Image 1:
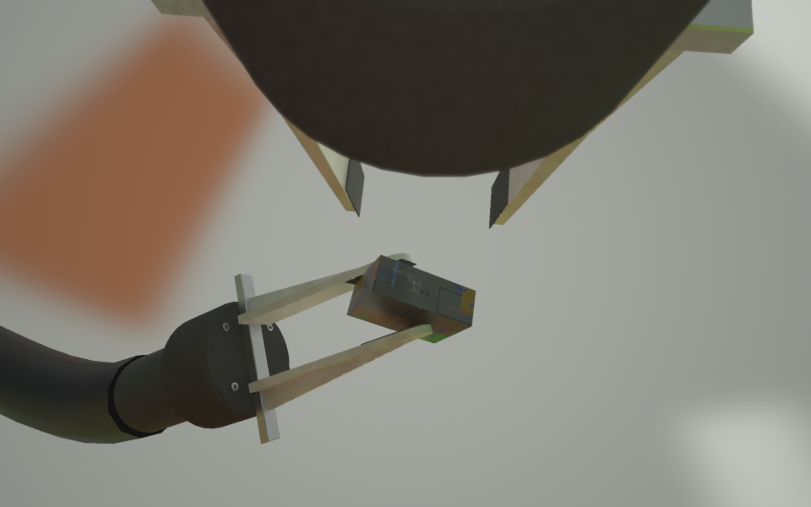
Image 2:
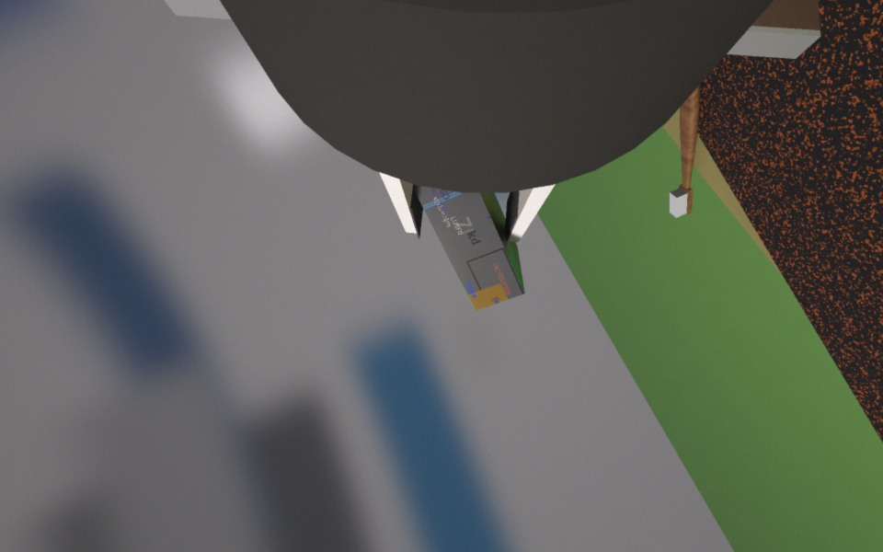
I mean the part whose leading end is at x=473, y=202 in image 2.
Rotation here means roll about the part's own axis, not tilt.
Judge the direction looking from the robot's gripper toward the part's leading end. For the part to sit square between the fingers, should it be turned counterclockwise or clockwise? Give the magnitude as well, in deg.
Clockwise, 29°
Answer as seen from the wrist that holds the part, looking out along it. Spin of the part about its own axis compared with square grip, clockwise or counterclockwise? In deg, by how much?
Counterclockwise, 29°
